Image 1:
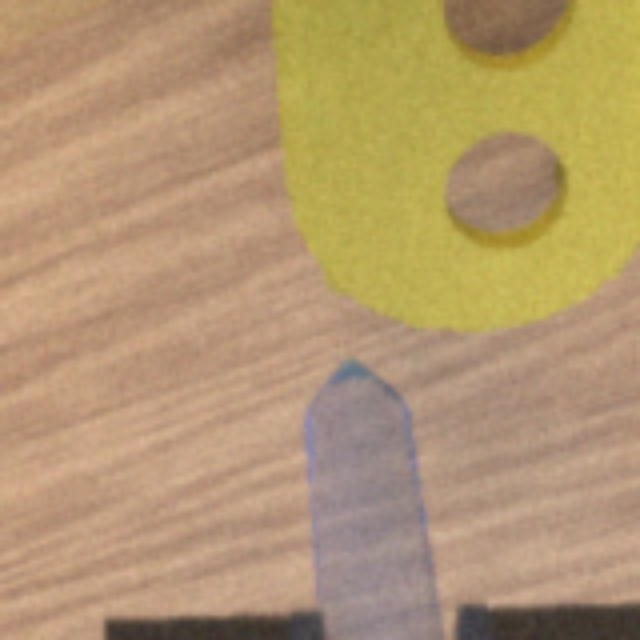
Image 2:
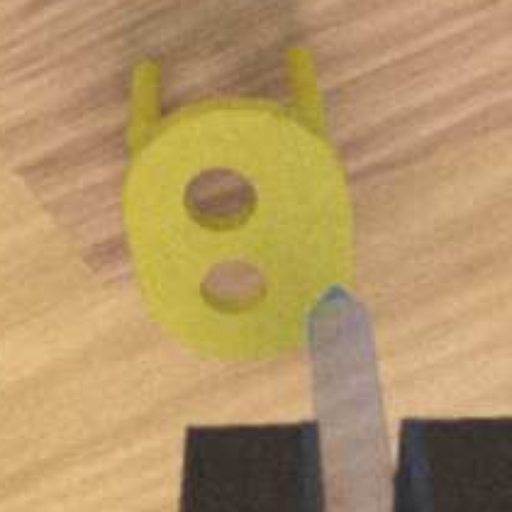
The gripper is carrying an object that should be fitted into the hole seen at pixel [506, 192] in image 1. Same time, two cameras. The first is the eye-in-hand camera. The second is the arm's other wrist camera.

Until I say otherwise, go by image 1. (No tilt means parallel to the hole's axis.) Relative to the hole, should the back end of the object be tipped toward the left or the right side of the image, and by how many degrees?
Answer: Toward the left side, 2 degrees

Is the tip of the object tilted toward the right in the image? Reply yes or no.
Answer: no

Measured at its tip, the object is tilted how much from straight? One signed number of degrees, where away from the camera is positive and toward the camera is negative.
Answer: -4°

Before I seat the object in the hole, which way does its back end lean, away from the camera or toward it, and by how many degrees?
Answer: Away from the camera, by 4 degrees.

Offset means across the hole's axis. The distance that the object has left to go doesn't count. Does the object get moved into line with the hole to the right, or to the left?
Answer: right

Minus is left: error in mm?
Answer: -16.0 mm

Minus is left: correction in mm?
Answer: 16.0 mm
